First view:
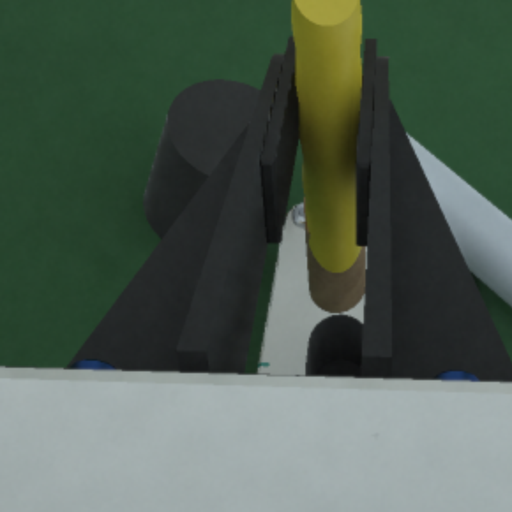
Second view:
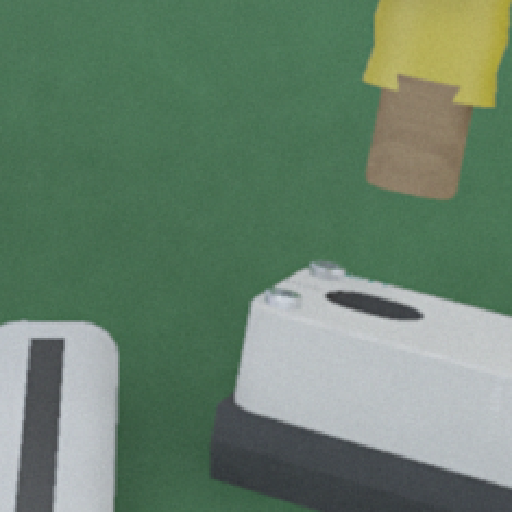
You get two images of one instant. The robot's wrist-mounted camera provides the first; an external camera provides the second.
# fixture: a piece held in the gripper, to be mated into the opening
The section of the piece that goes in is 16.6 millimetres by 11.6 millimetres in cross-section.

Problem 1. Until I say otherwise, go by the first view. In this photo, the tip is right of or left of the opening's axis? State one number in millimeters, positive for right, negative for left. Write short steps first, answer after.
Tip at x=336, y=277, opening at x=338, y=355
Gap along the axis ≈ 23.1 mm
Pushed straight in, it lands at x=337, y=344
Its miss has a component of 0.3 px left
Scale that way ≈ 4.52 px/mm
Offset = 0.3 / 4.52 = 0.1 mm
Final answer: -0.1

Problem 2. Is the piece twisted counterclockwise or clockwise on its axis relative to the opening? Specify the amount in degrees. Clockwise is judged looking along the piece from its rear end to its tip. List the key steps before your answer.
Across its tip, its midline runs from x=310, y=280 to x=362, y=274
Matched to the opening, that would run from x=310, y=276 to x=363, y=278
So it's rolled about 9° counterclockwise
Final answer: Counterclockwise, 9°

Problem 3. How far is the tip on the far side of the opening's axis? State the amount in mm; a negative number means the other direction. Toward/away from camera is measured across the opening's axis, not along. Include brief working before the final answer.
The first view: tip at x=336, y=277, opening at x=338, y=355
The second view: tip at x=409, y=188, opening at x=374, y=305
Let g be the gap along the axis, d the offset away from the first view's camera, and s the offset to the right in the first view
s ≈ -0.1 mm
In the first view it looks 13.9 mm out along the axis: 0.51 g + 0.86 d = 13.9
In the second view it looks 22.2 mm out along the axis: 0.97 g - 0.04 d - 0.26 s = 22.2
Solving: g = 23.0 mm, d = 2.5 mm
Final answer: 2.5

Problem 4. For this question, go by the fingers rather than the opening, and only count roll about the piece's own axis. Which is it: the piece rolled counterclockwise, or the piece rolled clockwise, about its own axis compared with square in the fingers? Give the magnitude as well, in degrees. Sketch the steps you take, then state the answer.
Across its tip, its midline runs from x=310, y=280 to x=362, y=274
Square in the fingers, that would run from x=310, y=276 to x=363, y=278
So it's rolled about 9° counterclockwise
Final answer: Counterclockwise, 9°

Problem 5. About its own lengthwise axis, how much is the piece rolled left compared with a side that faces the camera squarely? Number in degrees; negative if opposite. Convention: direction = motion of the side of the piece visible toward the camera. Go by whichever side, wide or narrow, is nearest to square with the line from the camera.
-2
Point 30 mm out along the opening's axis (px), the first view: x=336, y=265
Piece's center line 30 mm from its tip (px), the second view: x=441, y=27
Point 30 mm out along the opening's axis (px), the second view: x=404, y=148
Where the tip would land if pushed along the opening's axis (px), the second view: x=386, y=308
